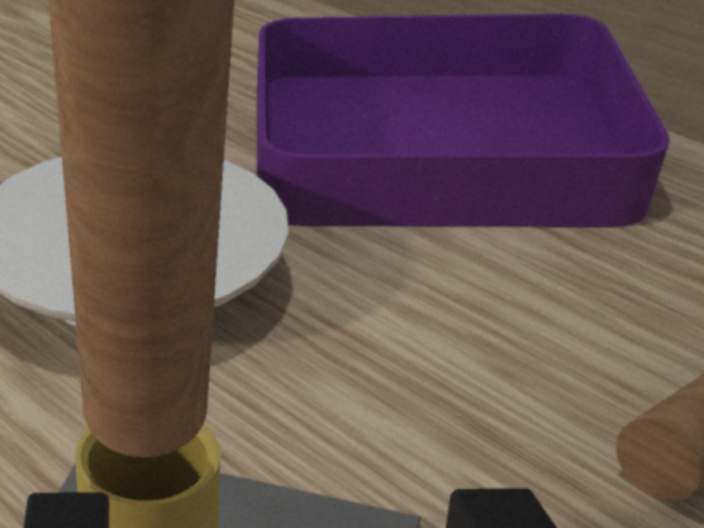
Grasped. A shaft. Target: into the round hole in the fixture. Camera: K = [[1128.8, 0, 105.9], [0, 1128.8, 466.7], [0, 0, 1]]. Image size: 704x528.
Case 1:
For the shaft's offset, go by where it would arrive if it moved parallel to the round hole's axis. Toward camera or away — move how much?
1.2 mm away from the camera.
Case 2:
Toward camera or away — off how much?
1.2 mm toward the camera.
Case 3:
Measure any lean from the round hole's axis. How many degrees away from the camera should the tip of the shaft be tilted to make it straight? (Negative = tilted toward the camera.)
-13°
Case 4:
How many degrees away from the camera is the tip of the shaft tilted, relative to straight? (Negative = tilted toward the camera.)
13°
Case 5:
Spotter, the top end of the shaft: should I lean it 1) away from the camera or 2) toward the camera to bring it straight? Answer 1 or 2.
1
